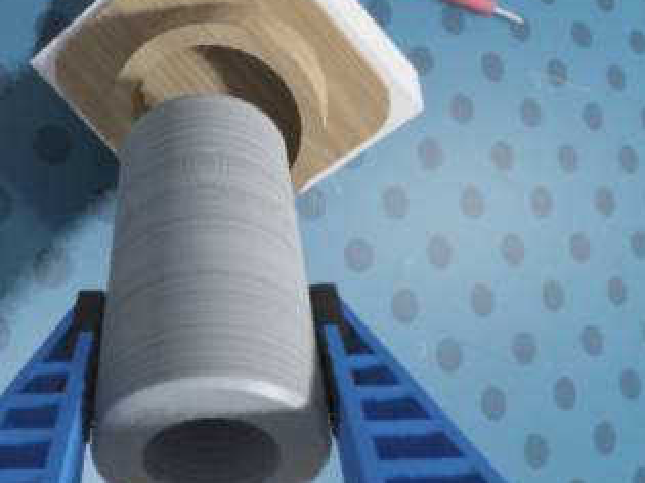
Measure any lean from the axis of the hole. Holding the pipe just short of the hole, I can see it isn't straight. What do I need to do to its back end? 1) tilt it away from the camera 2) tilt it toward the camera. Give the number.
2
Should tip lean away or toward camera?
away
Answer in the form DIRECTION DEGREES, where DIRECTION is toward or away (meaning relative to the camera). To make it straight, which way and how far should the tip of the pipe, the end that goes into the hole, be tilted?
away 9
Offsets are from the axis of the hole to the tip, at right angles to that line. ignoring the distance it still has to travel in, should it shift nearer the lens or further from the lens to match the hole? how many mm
nearer the lens, 2.4 mm
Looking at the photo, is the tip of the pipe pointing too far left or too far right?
It's pointing too far left.
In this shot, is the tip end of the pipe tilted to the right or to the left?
It's tilted to the left.
